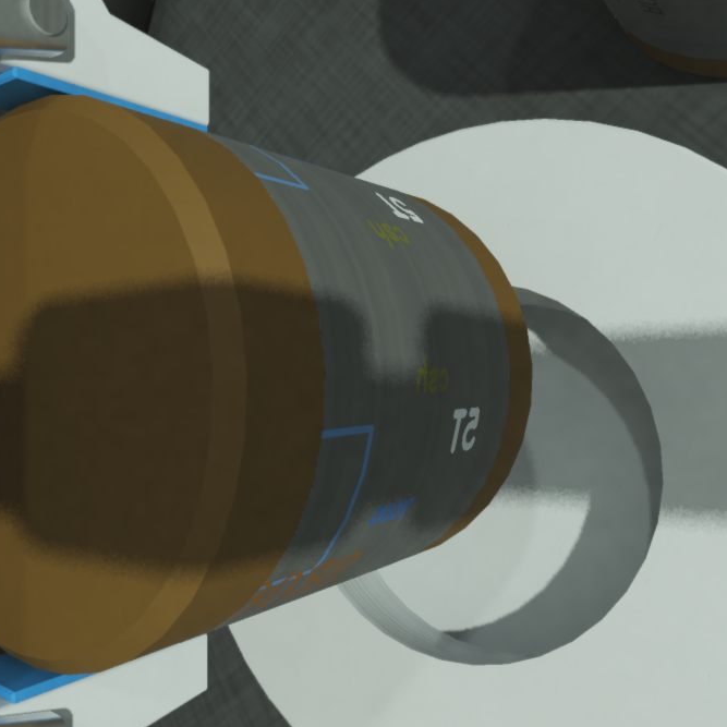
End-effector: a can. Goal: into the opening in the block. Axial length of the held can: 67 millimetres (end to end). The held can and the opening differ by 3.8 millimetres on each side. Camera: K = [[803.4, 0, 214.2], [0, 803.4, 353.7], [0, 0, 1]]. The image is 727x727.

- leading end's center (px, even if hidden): (353, 374)
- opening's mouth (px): (453, 465)
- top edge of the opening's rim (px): (492, 282)
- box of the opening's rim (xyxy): [301, 283, 662, 664]
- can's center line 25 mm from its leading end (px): (260, 376)
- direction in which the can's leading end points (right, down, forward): [0.67, 0.00, 0.74]
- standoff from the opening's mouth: 26 mm
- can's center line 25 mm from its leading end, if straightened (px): (261, 348)
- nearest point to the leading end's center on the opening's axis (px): (381, 454)
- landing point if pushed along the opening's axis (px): (426, 394)

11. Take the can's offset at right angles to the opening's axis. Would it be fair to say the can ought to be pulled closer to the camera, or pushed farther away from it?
pulled

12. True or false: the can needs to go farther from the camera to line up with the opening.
False

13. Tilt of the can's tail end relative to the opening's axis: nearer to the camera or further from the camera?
nearer

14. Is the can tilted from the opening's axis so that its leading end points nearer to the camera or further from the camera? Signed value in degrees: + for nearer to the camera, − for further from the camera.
-2

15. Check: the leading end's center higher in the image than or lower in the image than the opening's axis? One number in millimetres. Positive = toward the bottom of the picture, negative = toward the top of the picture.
-12

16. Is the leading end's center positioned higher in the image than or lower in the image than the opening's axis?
higher
